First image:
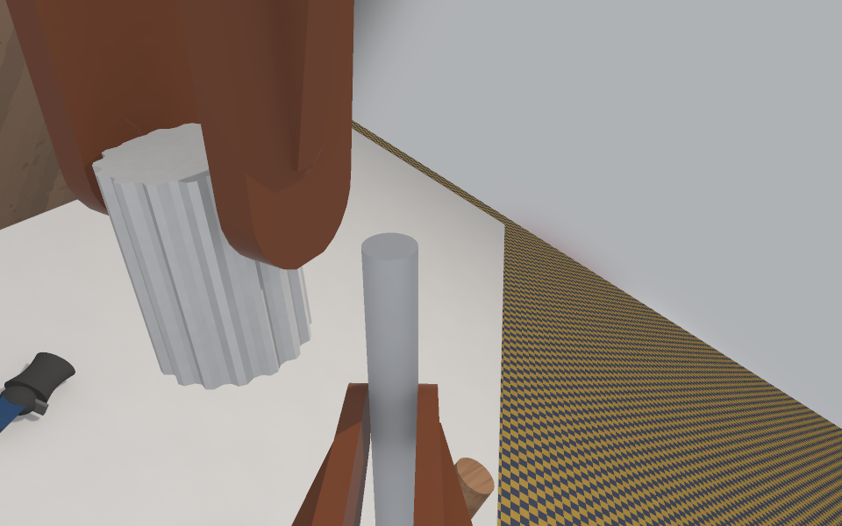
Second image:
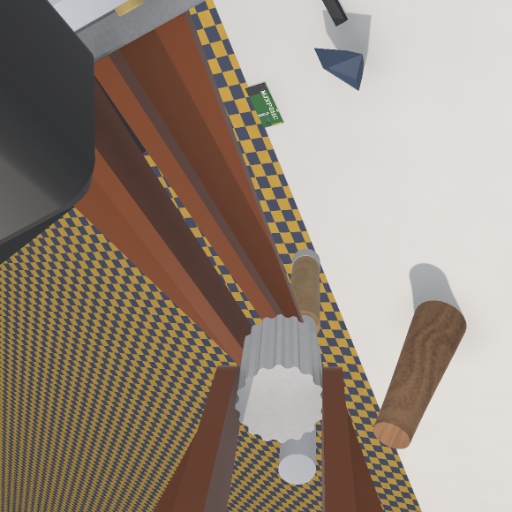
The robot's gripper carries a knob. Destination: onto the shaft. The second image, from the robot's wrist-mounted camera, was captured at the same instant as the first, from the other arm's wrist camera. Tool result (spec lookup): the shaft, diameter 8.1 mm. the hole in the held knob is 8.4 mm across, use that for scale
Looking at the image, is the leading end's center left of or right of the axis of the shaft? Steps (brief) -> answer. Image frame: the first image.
Leading end at (236, 337), shaft at (389, 245)
Gap along the axis ≈ 6.7 mm
Pushed straight on, it lands at (246, 392)
Its miss has a component of 150.6 px left
Scale that way ≈ 8.37 px/mm
Offset = 150.6 / 8.37 = 18.0 mm
=> Left
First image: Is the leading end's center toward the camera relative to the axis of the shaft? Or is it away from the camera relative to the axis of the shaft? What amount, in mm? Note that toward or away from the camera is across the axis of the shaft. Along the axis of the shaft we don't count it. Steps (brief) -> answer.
The first image: leading end at (236, 337), shaft at (389, 245)
The second image: leading end at (281, 349), shaft at (297, 469)
Let g be the gap along the axis, d the offset away from the first image's camera, and s the offset to the right in the first image
s ≈ -18.0 mm
In the first image it looks -8.4 mm out along the axis: 0.88 g + 0.48 d + 0.06 s = -8.4
In the second image it looks -3.9 mm across the axis (right is positive): 0.64 d - 0.77 s = -3.9
Solving: g = 6.8 mm, d = -27.7 mm
=> Toward, 27.7 mm
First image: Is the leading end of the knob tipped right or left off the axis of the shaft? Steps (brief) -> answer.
Leading end at (236, 337)
10 mm back along its center line: (213, 245)
If it were straight, that would be at (219, 245)
The difference has a component of 6.1 px left
At about 12.0 px/mm, that's 6.1 / 12.0 = 0.5 mm
Its tail end leans asin(0.5 / 10) = 3° that way, so its leading end points right
=> Right
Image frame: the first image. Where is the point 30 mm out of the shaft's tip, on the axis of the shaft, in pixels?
(384, 22)
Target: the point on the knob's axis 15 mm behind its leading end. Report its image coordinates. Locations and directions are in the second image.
(280, 392)
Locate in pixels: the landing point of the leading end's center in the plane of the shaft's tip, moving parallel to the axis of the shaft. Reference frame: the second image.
(283, 332)
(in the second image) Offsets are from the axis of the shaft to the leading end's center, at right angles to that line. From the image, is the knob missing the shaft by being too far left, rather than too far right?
Yes
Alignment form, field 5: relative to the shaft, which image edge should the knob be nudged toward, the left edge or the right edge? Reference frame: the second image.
Right edge
